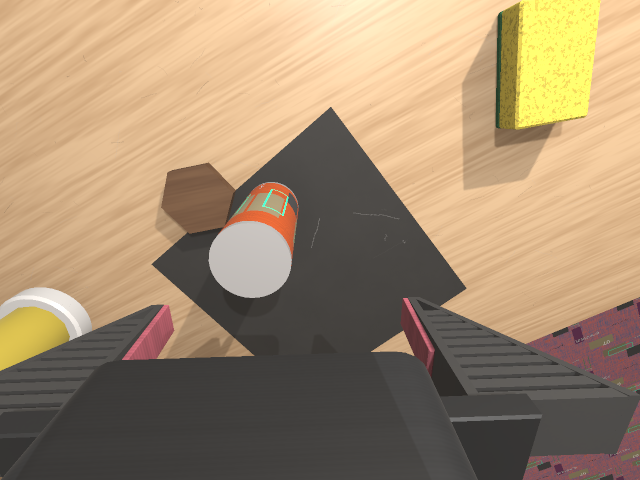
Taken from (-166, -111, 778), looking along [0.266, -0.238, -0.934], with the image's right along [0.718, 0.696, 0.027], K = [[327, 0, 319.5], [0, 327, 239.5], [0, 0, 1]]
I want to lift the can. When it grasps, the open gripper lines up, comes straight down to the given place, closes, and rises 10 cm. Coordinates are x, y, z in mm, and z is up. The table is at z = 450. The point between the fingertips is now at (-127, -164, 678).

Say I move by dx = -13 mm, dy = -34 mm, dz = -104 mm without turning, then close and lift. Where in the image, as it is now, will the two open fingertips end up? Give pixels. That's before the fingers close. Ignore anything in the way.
(188, 247) and (310, 244)

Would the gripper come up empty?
No
